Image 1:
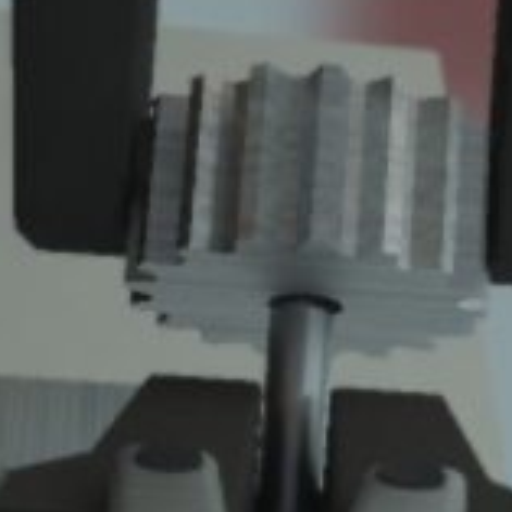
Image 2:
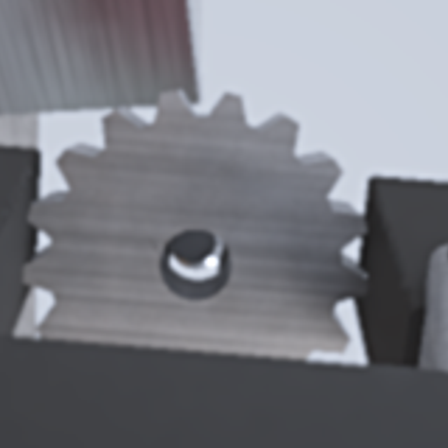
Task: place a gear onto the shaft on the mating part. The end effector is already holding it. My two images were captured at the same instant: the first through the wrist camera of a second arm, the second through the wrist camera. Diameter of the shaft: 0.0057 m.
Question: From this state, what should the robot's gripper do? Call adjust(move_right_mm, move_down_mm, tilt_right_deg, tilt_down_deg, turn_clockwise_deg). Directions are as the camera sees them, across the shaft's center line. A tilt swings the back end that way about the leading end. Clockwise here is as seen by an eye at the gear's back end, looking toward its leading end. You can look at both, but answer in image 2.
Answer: adjust(-0.2, -0.3, 0, 0, 0)
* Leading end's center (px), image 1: (305, 306)
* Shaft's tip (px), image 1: (302, 309)
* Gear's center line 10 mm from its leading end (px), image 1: (312, 201)
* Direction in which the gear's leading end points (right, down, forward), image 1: [-0.07, 0.97, -0.23]
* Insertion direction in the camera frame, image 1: [-0.07, 0.97, -0.23]
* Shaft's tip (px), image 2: (195, 243)
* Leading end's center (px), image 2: (197, 246)
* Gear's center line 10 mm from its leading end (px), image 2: (196, 258)
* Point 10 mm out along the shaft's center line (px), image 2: (194, 253)
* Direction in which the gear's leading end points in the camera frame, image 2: [0.01, -0.14, 0.99]
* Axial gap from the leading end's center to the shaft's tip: 0 mm
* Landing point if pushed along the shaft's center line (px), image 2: (197, 245)
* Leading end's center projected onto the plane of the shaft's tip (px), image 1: (305, 309)
